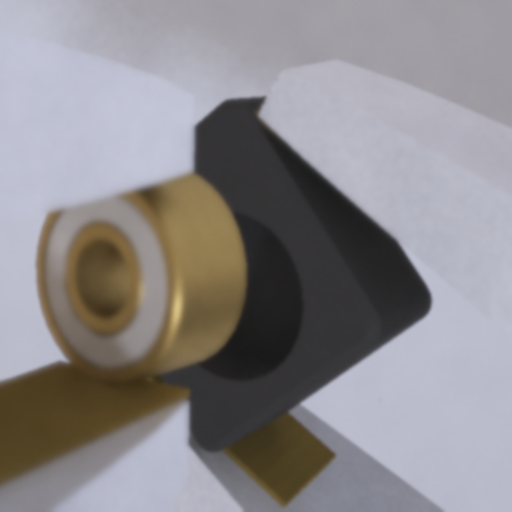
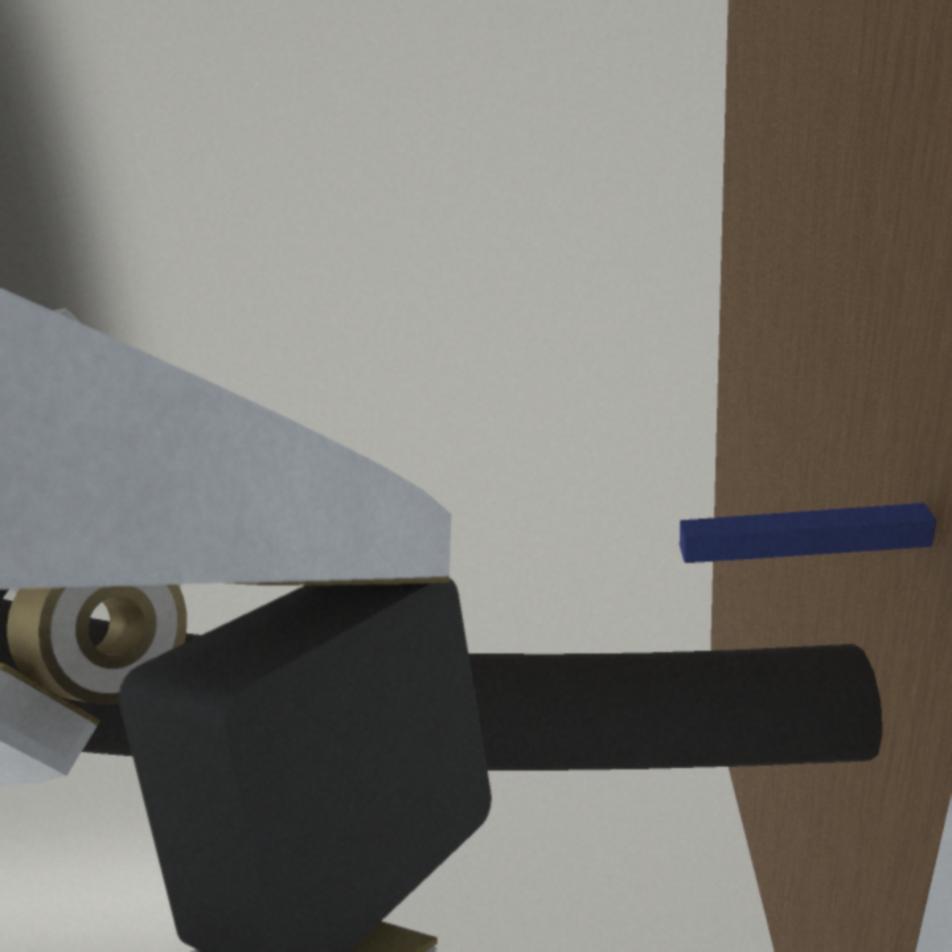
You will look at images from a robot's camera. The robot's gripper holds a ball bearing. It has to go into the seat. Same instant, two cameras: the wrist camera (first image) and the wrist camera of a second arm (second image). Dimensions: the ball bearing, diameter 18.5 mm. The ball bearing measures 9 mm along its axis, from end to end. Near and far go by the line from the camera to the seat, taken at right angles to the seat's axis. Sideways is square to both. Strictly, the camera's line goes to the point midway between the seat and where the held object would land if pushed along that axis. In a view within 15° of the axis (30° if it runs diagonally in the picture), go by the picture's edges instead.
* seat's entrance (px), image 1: (230, 295)
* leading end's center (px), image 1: (170, 263)
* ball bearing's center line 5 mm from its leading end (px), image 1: (134, 271)
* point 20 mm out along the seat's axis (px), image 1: (127, 331)
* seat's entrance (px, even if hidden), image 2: (250, 749)
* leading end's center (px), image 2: (117, 626)
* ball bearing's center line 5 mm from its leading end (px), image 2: (98, 624)
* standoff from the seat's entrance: 0.0231 m
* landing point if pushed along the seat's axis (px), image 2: (243, 648)
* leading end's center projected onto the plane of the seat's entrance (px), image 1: (286, 231)
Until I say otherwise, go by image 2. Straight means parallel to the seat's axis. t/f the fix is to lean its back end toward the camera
true
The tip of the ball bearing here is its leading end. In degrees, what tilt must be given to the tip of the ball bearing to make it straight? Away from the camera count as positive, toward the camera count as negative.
+7°
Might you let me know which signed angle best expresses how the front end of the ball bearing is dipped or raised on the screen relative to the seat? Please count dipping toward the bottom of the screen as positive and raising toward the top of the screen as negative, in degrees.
-2°
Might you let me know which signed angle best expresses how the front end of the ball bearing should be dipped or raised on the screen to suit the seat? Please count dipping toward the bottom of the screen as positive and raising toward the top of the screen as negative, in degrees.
+2°
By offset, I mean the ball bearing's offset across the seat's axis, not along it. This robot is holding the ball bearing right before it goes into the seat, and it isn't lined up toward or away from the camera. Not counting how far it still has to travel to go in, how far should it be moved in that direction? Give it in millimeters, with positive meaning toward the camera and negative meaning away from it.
-4.7 mm
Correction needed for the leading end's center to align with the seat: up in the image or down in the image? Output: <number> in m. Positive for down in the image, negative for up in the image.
0.0099
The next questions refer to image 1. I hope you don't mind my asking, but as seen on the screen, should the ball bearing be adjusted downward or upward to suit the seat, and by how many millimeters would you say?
Downward, 4.9 mm
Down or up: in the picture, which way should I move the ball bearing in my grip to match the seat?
down
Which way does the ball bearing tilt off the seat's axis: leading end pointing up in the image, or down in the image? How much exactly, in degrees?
down, 3°
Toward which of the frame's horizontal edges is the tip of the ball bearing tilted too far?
Toward the bottom edge
